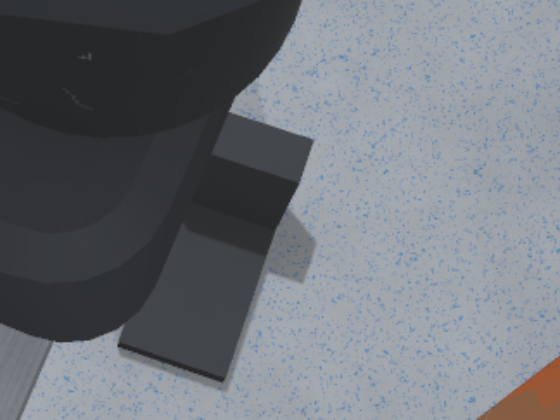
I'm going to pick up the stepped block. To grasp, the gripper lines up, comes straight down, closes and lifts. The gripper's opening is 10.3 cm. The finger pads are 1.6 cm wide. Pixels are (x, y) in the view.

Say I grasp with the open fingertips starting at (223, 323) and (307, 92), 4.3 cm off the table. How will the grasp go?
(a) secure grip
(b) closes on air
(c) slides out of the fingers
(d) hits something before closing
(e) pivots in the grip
a
